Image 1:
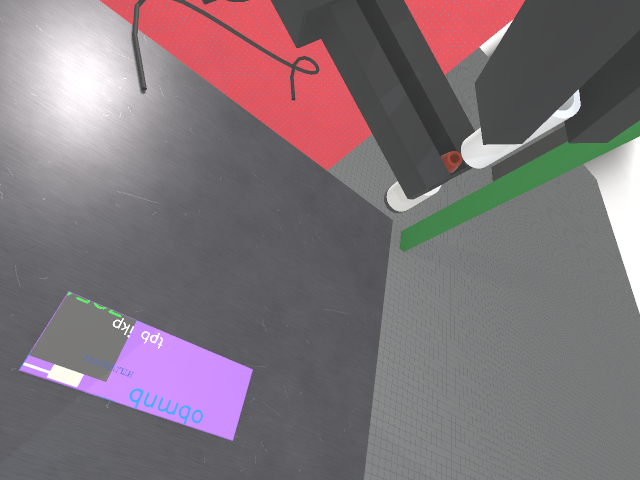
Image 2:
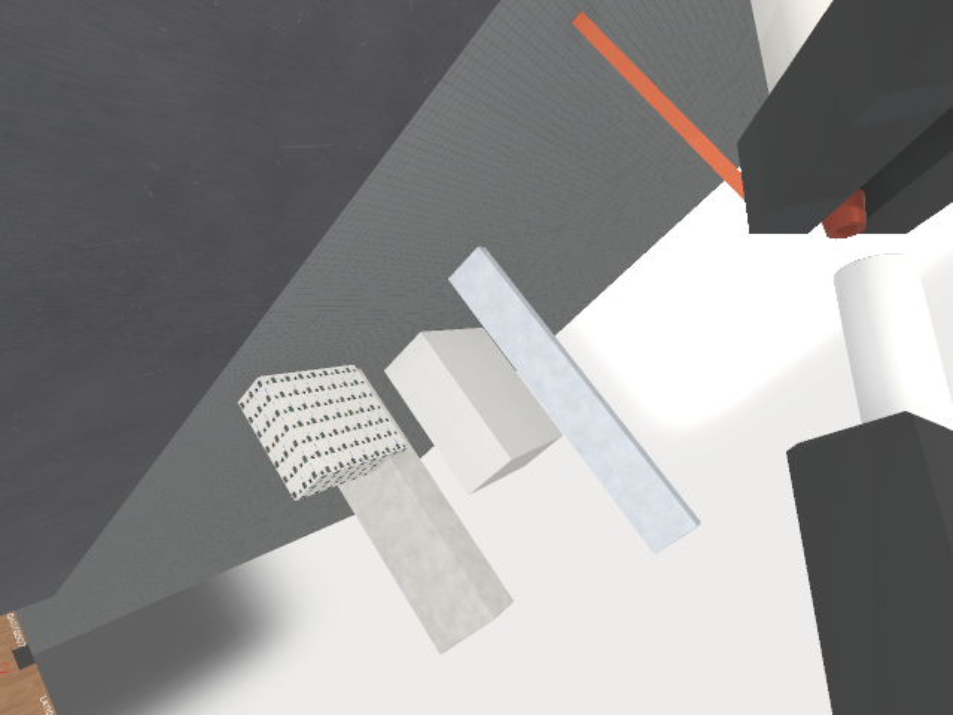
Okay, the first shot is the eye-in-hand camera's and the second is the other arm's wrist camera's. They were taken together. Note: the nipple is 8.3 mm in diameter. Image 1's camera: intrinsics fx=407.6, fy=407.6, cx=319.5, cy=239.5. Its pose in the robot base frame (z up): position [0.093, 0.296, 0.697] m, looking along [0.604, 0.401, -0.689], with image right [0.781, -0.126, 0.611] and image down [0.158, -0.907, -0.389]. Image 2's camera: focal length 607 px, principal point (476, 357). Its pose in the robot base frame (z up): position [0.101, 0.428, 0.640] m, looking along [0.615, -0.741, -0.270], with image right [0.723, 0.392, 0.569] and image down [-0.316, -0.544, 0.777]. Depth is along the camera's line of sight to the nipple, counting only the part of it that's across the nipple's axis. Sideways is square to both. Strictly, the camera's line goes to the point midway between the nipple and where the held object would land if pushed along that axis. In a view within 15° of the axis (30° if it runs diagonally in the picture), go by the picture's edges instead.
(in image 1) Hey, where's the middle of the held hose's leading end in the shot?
(476, 152)
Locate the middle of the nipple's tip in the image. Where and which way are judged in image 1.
(454, 158)
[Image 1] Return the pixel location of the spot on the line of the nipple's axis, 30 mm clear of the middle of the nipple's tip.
(498, 126)
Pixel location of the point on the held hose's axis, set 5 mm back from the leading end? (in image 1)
(483, 147)
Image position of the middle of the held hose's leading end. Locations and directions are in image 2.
(872, 269)
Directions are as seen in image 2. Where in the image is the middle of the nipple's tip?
(846, 230)
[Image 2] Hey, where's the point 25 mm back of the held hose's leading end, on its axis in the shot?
(902, 399)
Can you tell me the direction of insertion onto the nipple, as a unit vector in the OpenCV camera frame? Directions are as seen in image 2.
[-0.01, -0.95, 0.32]
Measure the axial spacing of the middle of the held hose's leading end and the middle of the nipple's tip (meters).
0.0068 m
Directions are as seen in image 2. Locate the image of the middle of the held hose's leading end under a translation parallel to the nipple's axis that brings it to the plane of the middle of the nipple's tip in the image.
(865, 236)
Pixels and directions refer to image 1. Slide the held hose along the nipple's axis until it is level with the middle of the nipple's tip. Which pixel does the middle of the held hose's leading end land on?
(467, 158)
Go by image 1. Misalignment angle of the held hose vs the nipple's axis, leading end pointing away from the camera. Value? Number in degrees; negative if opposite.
1
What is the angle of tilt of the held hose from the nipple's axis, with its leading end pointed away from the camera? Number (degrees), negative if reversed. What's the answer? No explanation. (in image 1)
1
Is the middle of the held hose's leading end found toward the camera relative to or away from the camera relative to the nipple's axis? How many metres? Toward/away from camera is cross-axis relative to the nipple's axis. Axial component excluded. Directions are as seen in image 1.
away, 0.0047 m
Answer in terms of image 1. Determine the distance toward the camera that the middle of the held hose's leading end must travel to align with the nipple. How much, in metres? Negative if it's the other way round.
0.0047
